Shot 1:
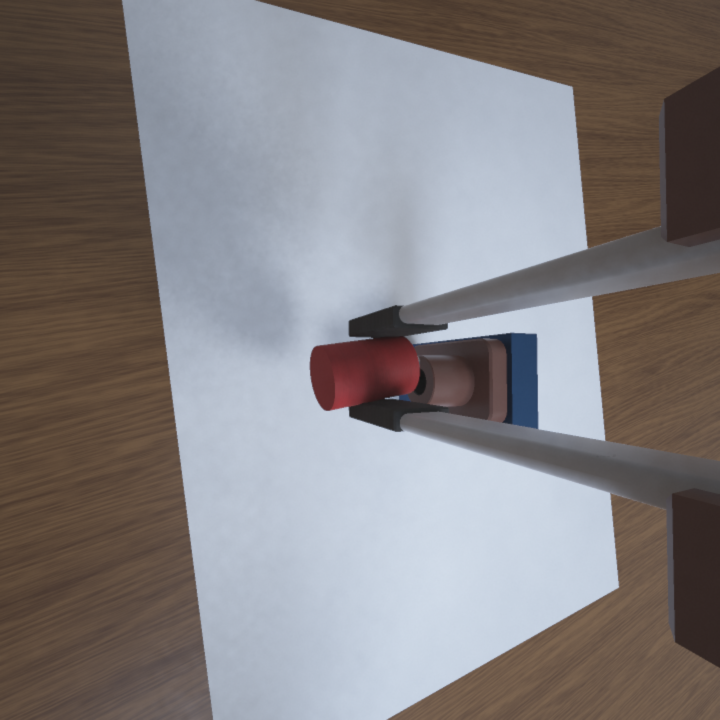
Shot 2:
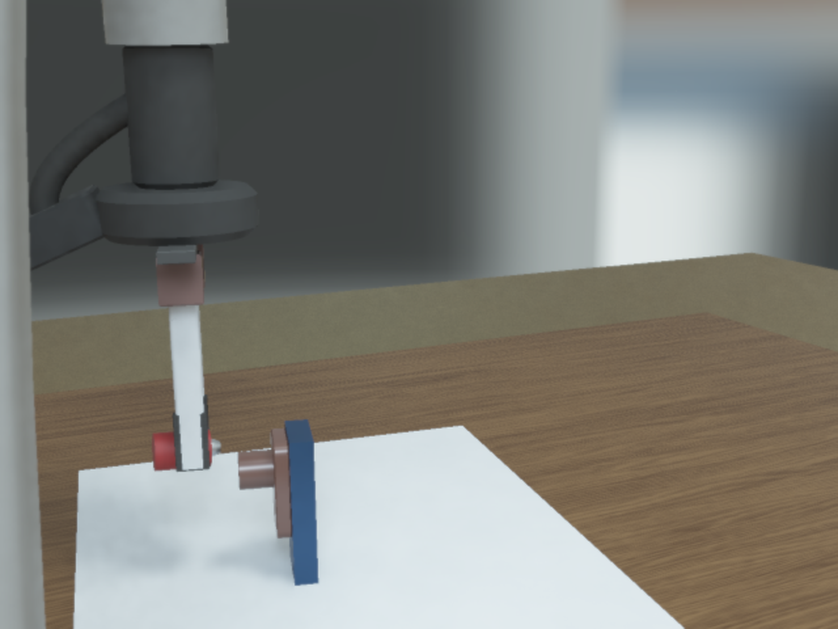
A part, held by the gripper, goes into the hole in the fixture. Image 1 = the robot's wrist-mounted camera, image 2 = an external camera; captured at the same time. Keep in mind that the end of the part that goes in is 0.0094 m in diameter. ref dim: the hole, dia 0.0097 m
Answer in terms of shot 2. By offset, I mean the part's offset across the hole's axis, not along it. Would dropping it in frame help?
Yes
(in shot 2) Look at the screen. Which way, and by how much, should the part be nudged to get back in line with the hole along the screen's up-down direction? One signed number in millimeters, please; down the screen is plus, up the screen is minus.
+13.5 mm
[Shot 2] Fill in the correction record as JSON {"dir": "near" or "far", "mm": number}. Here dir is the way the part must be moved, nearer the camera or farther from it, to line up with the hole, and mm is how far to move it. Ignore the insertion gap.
{"dir": "near", "mm": 2.5}
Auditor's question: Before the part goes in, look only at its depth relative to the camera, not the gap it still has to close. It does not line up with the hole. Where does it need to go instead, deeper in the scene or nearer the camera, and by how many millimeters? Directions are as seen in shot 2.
Nearer the camera, 2.5 mm
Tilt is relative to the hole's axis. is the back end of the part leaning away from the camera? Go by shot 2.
no
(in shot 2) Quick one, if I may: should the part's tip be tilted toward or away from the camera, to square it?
Toward
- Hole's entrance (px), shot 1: (418, 381)
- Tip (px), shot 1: (414, 362)
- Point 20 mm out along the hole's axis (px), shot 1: (371, 382)
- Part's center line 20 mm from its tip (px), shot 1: (363, 371)
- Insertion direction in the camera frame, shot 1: [0.92, 0.00, 0.39]
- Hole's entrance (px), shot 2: (238, 471)
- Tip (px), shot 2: (219, 447)
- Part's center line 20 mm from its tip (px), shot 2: (181, 450)
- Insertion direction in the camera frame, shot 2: [0.98, -0.05, 0.19]
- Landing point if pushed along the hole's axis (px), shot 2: (237, 445)
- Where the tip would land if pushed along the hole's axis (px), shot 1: (436, 362)
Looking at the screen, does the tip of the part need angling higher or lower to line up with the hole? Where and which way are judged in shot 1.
Lower
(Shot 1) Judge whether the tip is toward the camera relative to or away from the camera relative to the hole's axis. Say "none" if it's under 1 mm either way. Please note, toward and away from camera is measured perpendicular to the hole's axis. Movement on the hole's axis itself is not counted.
Toward
